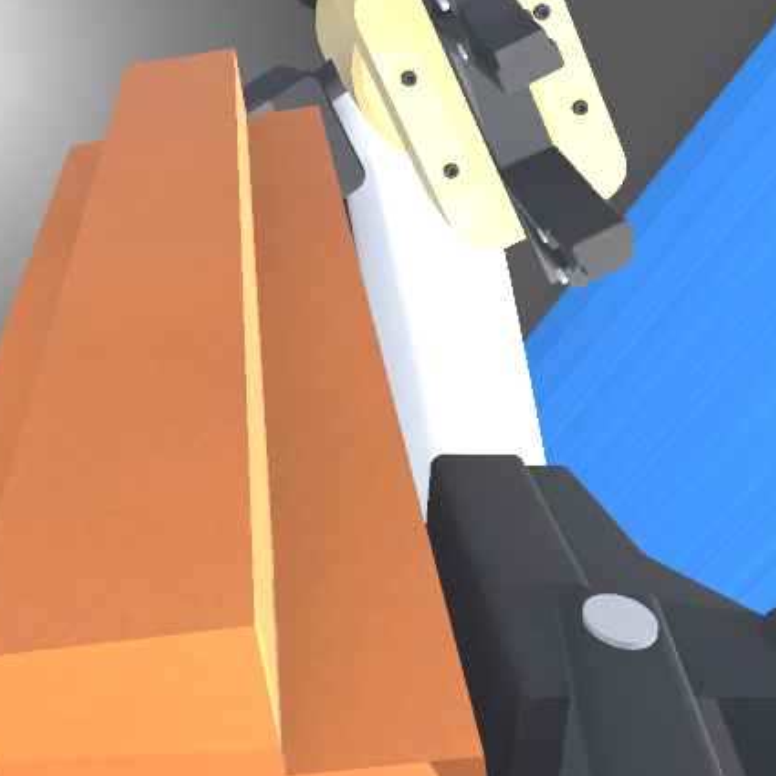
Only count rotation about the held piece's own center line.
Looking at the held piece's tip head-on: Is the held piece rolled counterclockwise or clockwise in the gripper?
clockwise
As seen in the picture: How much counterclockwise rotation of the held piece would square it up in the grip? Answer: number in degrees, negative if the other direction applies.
-11
